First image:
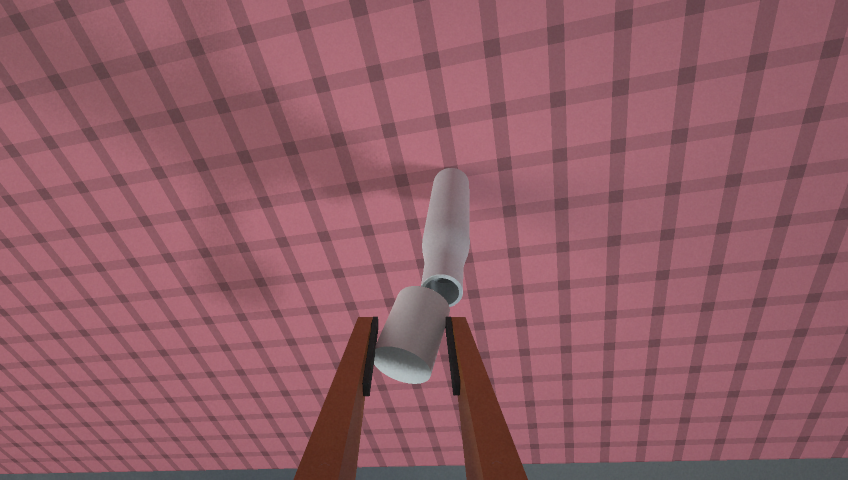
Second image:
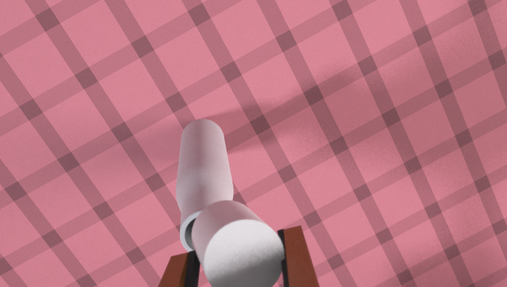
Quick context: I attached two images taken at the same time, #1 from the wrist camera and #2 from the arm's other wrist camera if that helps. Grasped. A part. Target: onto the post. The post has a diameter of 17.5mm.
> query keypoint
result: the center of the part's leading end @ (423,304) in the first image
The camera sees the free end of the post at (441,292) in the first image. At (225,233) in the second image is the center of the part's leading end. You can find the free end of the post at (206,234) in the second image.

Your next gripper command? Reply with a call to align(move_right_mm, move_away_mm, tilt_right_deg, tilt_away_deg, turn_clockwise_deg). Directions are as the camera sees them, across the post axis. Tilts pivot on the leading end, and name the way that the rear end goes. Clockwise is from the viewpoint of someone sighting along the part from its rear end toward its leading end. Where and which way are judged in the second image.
align(-6.2, 3.1, -8, 12, 0)
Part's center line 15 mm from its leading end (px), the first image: (412,335)
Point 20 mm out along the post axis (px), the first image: (438,326)
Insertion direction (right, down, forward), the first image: [0.09, -0.51, 0.85]
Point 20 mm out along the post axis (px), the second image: (207,266)
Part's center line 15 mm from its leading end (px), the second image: (235,246)
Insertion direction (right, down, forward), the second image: [-0.11, -0.29, 0.95]
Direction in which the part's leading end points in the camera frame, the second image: [-0.24, -0.07, 0.97]
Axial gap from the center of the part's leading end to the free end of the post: 6.6 mm
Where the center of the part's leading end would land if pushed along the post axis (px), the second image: (224,224)
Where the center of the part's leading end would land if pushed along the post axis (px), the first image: (425,294)
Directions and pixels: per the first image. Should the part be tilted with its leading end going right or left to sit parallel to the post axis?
Left
